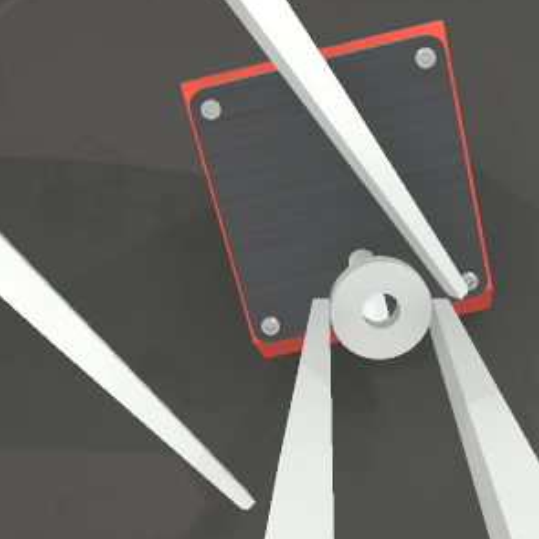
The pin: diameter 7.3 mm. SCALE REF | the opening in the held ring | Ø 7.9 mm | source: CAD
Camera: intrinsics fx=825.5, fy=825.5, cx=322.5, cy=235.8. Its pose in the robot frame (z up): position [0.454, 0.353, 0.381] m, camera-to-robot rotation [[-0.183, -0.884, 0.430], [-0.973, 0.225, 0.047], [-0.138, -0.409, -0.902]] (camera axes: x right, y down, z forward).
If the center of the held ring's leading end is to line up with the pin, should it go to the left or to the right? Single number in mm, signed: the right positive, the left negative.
-1.8
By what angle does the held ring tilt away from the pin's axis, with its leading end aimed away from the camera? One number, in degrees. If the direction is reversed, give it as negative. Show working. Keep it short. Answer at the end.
If it were straight, the held ring would be seen about 22° from end-on
It's seen about 20° from end-on
Its rear end leans 22 - 20 = 2° nearer to the camera, so its leading end points further from the camera
So: 2
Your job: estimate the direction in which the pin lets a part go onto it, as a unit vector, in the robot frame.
[0.67, 0.00, -0.74]
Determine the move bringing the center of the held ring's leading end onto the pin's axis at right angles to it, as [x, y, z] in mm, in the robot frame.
[-5.7, 1.9, -5.2]
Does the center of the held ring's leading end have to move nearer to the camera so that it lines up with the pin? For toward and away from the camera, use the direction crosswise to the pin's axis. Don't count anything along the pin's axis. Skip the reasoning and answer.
No
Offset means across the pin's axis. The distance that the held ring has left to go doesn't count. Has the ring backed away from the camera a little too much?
No
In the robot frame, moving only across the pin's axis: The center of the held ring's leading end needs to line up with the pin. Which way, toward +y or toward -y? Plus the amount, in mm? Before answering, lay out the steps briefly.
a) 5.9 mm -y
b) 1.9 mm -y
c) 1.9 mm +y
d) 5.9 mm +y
Move to the right ≈ -1.8 mm, along [-0.01, -1.00, -0.01]
Move further from the camera ≈ 7.8 mm, along [-0.74, 0.01, -0.67]
y: -1.8 × -1.0 + 7.8 × 0.01 = 1.9 mm
So: c
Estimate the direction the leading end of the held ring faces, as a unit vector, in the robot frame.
[0.64, 0.07, -0.76]
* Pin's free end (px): [372, 315]
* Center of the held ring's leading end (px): [378, 304]
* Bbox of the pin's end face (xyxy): [357, 301, 388, 330]
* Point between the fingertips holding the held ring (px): [379, 312]
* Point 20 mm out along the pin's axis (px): [380, 352]
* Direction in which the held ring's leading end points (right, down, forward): [-0.08, -0.24, 0.97]
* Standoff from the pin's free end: 12.6 mm
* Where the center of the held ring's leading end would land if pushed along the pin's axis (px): [373, 283]
